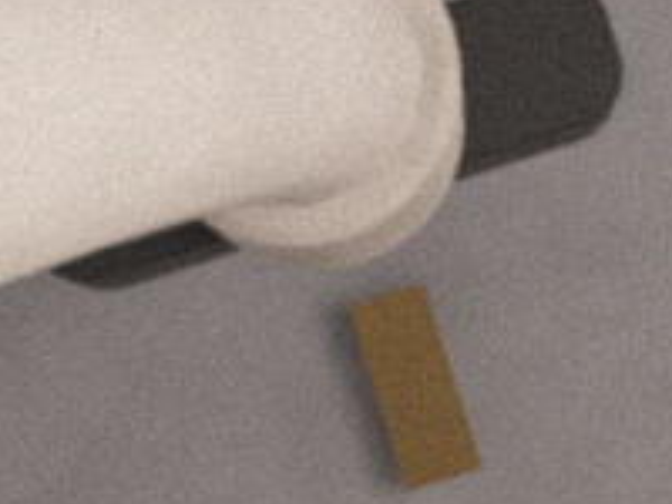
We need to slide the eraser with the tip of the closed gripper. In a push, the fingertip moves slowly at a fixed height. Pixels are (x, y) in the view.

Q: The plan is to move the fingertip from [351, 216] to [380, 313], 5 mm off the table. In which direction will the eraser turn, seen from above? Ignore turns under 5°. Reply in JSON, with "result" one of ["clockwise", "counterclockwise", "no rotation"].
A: {"result": "no rotation"}
